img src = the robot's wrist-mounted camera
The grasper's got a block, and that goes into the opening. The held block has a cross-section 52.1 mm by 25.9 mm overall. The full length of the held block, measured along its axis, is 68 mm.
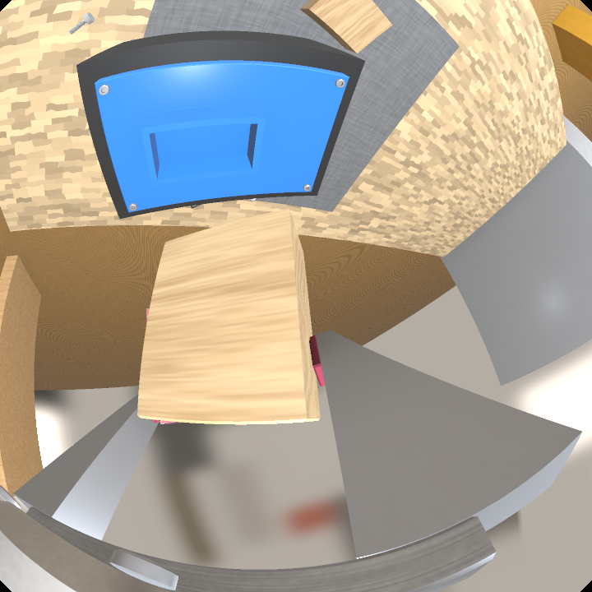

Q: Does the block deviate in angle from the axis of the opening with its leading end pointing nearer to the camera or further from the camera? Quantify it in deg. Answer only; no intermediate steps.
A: Further, 2°
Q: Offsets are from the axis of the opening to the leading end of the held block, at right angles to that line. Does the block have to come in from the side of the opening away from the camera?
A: Yes
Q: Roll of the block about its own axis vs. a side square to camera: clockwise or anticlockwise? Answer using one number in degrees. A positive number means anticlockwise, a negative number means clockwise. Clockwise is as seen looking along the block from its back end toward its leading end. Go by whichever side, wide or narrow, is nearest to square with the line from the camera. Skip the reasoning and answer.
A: 27
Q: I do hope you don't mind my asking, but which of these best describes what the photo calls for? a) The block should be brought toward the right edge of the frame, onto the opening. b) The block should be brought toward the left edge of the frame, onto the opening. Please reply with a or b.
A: b
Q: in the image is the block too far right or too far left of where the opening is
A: too far right
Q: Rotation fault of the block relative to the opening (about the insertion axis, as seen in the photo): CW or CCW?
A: CCW
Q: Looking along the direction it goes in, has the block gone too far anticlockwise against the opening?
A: Yes
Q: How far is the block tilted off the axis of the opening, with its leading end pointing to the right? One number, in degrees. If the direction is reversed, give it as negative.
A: 13
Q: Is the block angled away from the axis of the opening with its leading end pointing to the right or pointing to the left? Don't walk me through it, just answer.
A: Right
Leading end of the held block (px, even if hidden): [234, 244]
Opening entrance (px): [203, 151]
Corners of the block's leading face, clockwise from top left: [168, 241], [287, 208], [301, 250], [196, 272]
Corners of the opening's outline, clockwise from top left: [149, 133], [257, 123], [252, 169], [157, 180]
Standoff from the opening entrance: 65 mm
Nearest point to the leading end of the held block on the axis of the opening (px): [213, 234]
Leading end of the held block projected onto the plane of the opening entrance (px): [218, 161]
